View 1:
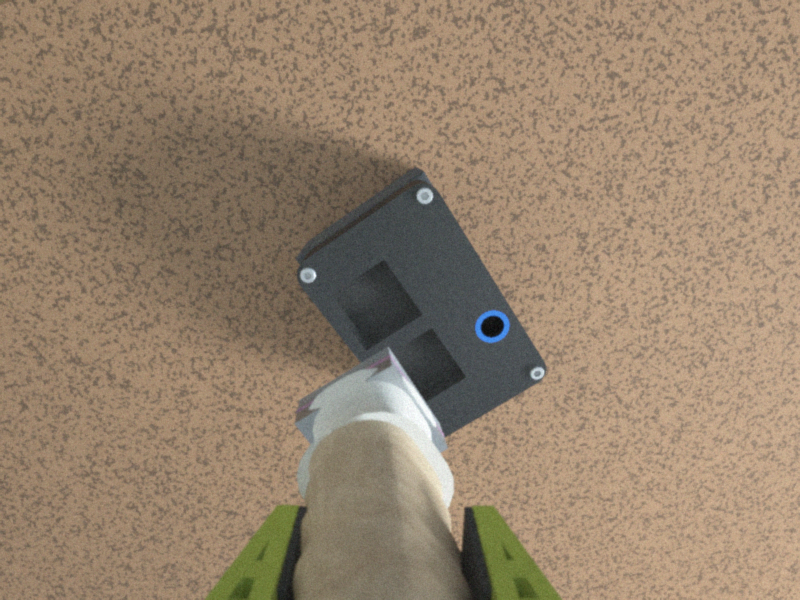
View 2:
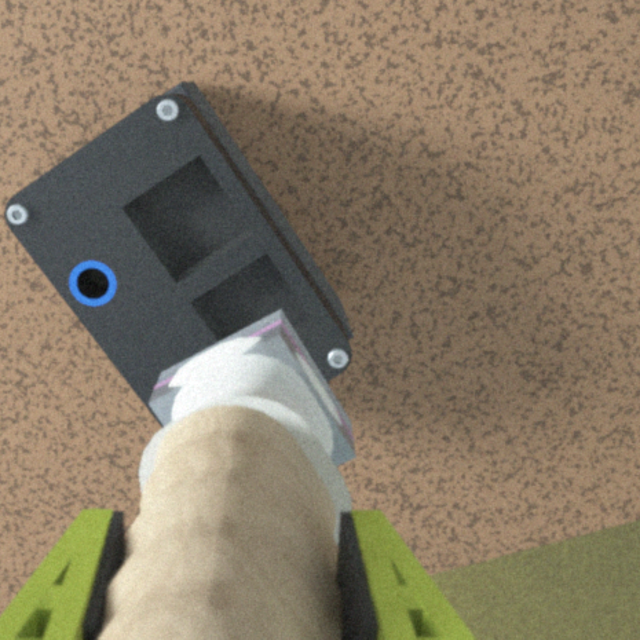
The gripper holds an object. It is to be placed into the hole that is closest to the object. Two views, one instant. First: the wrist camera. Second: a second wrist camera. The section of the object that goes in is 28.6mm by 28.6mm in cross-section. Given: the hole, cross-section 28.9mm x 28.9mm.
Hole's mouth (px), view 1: [375, 306]
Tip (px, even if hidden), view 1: [371, 409]
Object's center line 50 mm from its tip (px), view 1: [382, 551]
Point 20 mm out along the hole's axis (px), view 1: [375, 324]
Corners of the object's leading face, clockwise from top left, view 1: [303, 397], [386, 347], [435, 420], [356, 466]
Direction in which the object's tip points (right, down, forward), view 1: [-0.10, -0.28, 0.95]
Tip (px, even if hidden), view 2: [256, 393]
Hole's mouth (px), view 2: [253, 314]
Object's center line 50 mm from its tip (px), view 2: [235, 586]
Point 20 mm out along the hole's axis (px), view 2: [252, 339]
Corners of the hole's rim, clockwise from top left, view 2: [189, 302], [266, 253], [317, 326], [241, 373]
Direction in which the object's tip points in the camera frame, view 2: [0.06, -0.25, 0.96]
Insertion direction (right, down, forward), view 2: [0.01, -0.22, 0.98]
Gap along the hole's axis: 66 mm
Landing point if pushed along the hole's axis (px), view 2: [258, 291]
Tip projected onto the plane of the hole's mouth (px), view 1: [372, 323]

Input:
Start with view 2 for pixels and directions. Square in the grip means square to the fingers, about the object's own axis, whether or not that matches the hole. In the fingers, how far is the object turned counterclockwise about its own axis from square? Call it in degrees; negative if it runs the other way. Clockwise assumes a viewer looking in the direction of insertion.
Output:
32

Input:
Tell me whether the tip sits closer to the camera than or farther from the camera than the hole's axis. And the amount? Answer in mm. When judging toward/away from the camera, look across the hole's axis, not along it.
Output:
Closer, 8 mm

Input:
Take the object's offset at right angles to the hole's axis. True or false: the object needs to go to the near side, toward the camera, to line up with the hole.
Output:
False

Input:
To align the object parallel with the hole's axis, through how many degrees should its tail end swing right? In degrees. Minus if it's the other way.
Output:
3

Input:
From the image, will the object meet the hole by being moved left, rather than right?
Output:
Yes

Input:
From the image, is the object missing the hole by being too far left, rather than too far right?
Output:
No

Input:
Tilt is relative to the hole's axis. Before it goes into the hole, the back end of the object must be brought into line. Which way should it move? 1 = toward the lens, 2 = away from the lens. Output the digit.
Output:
1

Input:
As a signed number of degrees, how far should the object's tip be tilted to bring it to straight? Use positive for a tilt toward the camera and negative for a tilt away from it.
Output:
-2°

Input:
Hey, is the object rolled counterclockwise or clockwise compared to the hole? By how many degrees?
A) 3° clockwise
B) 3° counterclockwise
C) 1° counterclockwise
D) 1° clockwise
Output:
A

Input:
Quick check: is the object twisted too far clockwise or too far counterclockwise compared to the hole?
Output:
clockwise

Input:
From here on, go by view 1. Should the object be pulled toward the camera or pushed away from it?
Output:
pulled

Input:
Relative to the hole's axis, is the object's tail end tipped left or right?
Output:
Right

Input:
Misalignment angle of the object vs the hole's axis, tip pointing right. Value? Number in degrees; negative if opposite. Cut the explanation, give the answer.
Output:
-3

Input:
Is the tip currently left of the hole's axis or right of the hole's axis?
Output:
Left
